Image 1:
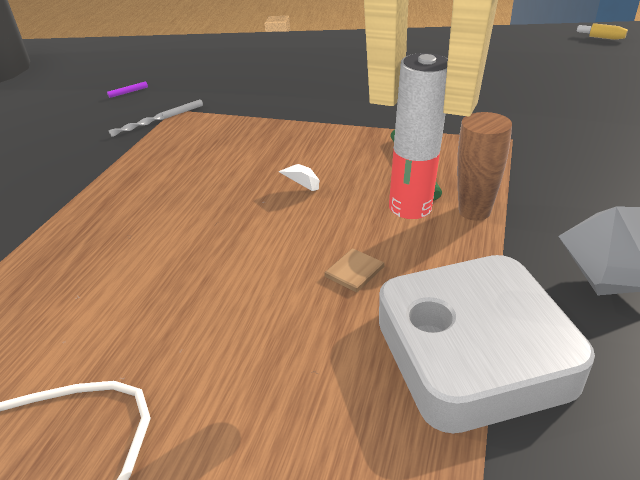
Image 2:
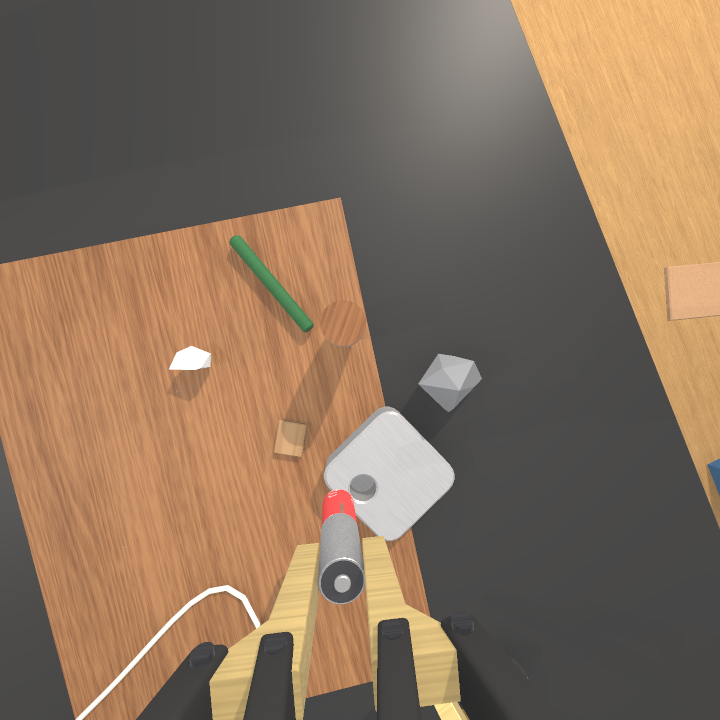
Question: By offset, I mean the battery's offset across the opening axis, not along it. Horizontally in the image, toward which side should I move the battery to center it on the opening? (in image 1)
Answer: The right.
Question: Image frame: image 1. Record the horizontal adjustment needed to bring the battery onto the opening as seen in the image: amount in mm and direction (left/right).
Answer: 9.5 mm right
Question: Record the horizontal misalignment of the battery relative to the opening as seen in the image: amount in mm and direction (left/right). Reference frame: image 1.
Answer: 9.5 mm left
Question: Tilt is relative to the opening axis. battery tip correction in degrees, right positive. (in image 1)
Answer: 3
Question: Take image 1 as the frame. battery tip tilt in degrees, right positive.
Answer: -3
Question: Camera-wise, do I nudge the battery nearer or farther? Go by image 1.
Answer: nearer
